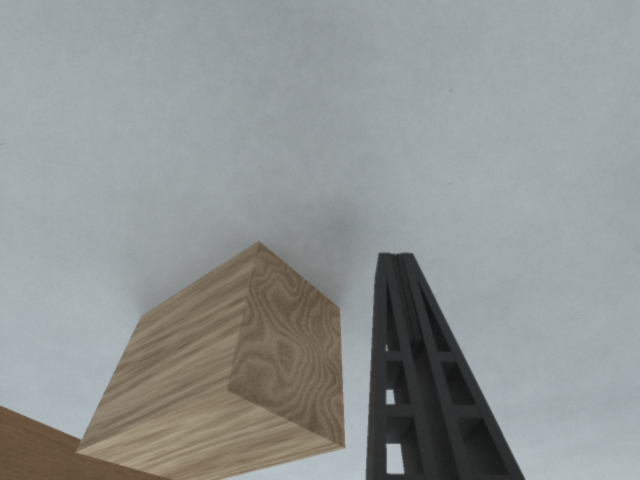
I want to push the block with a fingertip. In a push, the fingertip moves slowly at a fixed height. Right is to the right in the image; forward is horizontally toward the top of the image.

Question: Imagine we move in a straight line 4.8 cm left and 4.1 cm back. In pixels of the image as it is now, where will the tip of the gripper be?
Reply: (236, 347)

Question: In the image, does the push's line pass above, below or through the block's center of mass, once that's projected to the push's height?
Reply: Above it

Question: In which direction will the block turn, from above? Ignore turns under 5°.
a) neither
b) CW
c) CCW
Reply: c
